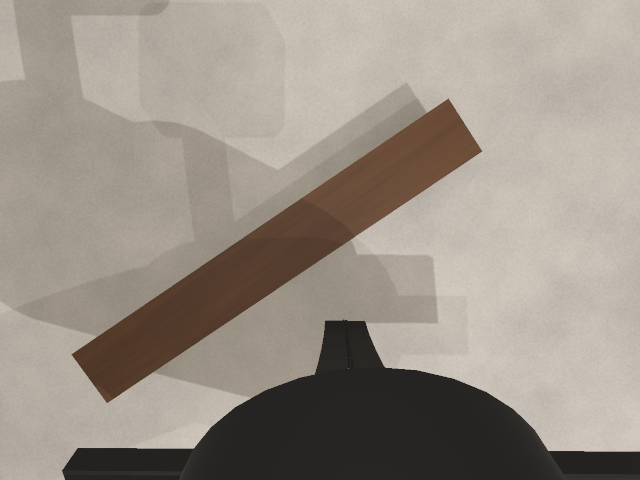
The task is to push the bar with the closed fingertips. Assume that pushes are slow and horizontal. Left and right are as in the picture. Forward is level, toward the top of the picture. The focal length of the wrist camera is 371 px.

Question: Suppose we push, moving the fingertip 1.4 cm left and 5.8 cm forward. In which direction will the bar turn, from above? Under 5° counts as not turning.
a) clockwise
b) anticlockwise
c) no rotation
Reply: b
